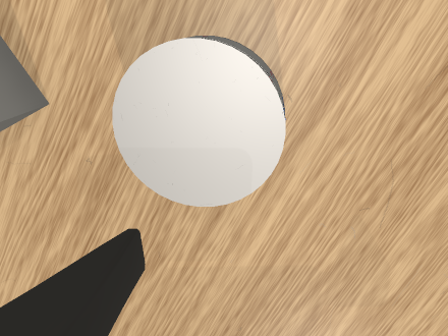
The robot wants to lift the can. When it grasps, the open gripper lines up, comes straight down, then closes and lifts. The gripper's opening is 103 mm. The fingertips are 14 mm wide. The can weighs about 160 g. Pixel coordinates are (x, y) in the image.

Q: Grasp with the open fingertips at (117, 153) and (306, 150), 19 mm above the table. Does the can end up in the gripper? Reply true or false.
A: true
